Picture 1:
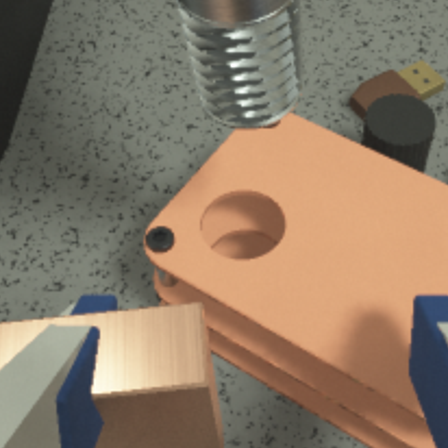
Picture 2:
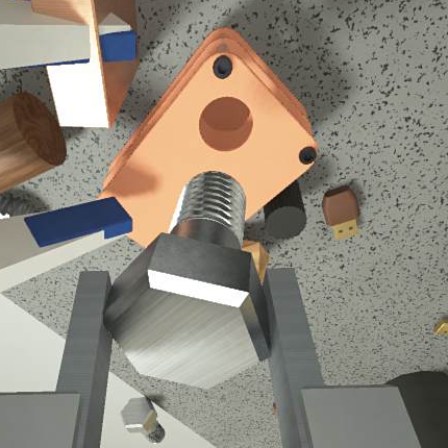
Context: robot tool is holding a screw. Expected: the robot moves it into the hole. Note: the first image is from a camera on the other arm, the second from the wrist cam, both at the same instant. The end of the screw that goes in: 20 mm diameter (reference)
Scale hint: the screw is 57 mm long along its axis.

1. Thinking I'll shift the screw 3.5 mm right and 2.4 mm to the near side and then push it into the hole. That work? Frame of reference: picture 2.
Not yet. Tilt the screw's tail end 5° right and 4° to the far side, pivoting on its tip. Then make that move, and push it straight in.
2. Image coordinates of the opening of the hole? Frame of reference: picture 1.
(243, 223)
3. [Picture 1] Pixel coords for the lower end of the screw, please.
(249, 89)
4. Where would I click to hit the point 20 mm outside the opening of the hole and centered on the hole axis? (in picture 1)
(239, 169)
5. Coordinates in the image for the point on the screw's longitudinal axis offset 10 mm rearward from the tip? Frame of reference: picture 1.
(245, 50)
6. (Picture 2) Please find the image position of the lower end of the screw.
(213, 200)
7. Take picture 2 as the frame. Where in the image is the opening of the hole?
(225, 125)
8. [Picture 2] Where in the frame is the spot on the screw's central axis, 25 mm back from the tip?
(203, 249)
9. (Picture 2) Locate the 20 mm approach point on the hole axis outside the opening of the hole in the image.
(225, 151)
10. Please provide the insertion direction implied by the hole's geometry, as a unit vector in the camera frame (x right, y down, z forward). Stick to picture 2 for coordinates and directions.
[0.06, -0.75, 0.66]
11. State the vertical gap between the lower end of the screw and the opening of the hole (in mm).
46.3
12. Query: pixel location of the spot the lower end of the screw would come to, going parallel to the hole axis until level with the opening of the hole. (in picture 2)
(216, 131)
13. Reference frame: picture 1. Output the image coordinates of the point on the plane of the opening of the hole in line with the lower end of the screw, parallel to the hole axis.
(255, 234)
